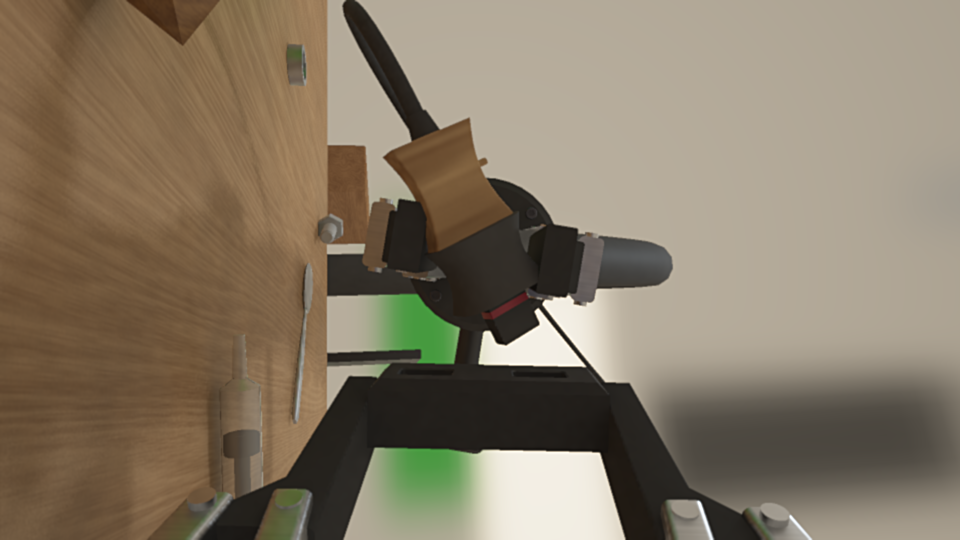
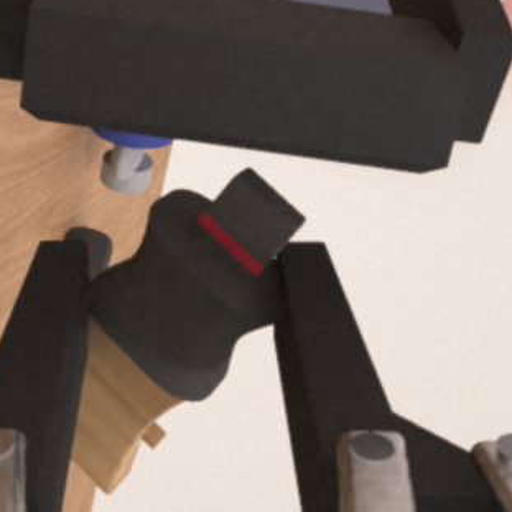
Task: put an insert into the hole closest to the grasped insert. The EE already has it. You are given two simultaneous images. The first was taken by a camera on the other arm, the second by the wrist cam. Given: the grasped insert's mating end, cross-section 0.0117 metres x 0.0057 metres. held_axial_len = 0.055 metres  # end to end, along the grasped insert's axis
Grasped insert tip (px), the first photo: (518, 334)
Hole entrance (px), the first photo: (539, 373)
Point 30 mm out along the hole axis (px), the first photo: (542, 255)
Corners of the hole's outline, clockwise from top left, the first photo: (512, 370), (564, 371), (567, 377), (513, 376)
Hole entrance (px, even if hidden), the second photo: (315, 131)
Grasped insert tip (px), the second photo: (272, 196)
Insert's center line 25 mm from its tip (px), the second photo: (174, 310)
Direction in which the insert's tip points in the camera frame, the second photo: [0.56, -0.74, -0.37]
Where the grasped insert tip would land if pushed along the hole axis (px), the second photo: (283, 138)
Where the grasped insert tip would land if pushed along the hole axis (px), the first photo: (518, 369)
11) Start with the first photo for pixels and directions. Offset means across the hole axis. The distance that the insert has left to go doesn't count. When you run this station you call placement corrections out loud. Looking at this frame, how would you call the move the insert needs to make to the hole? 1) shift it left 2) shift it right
2
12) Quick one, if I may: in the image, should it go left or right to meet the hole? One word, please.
right
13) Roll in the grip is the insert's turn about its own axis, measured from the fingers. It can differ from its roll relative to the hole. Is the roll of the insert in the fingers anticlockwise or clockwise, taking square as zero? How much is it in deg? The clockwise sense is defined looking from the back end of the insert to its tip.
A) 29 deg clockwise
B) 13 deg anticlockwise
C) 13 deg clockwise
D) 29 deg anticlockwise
D
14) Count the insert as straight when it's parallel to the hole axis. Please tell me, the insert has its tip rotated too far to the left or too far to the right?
Too far to the right.
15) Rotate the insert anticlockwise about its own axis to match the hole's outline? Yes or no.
No
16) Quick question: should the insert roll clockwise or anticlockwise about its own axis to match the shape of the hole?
Clockwise
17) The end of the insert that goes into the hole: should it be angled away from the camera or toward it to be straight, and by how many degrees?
Toward the camera, 9°
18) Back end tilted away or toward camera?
toward
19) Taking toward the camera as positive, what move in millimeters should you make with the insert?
4.4 mm
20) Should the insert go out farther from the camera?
No
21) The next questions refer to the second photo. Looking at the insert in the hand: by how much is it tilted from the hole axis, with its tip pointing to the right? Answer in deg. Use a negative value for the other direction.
27
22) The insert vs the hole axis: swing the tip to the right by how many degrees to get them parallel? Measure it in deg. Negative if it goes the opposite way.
-27
